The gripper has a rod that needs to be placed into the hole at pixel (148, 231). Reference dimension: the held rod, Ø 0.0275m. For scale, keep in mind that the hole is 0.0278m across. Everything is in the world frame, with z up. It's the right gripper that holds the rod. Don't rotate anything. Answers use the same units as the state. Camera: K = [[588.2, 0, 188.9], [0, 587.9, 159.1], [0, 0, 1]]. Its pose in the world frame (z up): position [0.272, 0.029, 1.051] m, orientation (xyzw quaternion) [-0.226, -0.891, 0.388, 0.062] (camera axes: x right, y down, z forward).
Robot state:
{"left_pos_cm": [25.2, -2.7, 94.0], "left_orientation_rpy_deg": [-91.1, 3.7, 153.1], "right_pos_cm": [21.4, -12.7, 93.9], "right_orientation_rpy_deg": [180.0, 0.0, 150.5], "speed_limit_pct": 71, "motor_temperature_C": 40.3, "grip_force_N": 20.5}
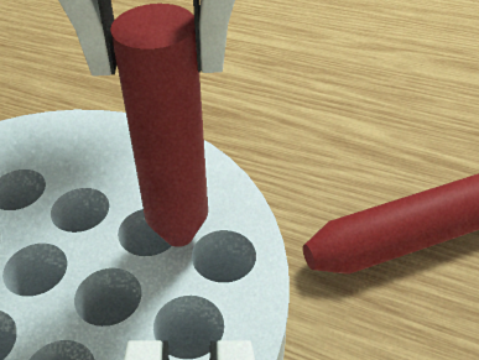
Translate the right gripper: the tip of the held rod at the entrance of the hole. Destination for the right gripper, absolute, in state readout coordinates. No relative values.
[22.5, -13.6, 93.9]
